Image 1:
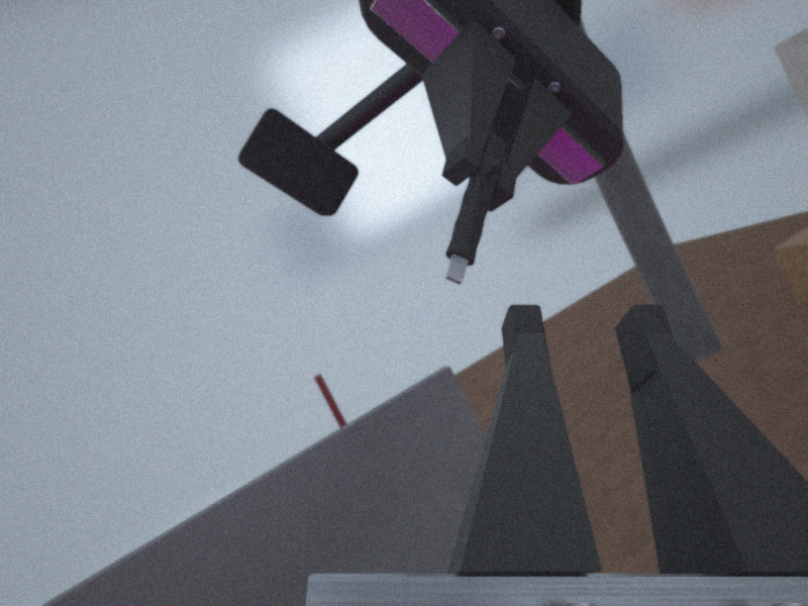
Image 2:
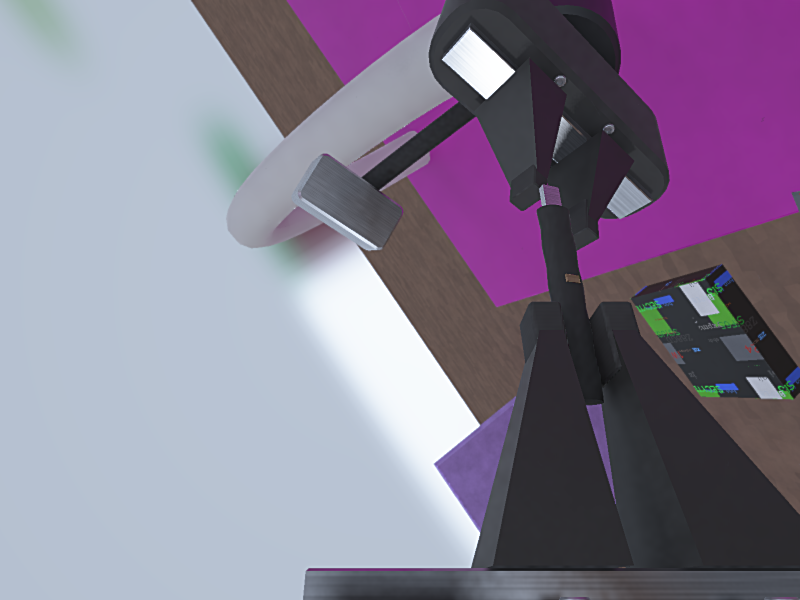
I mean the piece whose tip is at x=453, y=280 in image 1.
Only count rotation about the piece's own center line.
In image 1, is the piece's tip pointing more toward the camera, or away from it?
Toward
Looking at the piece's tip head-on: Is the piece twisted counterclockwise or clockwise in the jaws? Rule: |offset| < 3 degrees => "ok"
Counterclockwise
